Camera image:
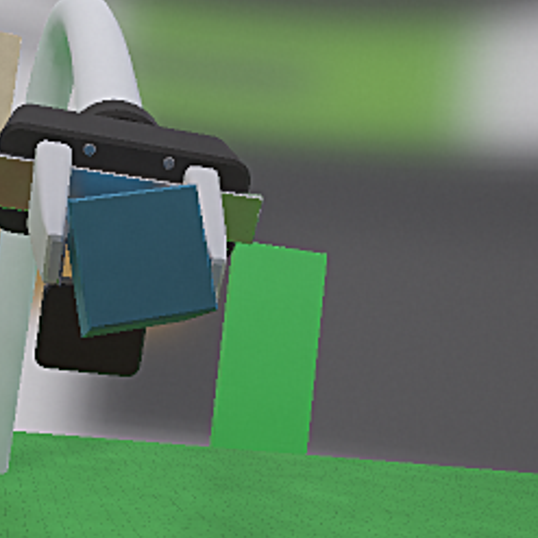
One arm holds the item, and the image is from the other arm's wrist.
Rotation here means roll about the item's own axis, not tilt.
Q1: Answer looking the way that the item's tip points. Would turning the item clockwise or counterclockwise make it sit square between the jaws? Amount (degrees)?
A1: Counterclockwise, 16°
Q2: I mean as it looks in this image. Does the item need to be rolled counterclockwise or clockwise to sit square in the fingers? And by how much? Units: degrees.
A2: Clockwise, 16°
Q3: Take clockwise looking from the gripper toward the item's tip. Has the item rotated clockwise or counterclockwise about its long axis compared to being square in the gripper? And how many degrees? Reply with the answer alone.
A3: Clockwise, 16°
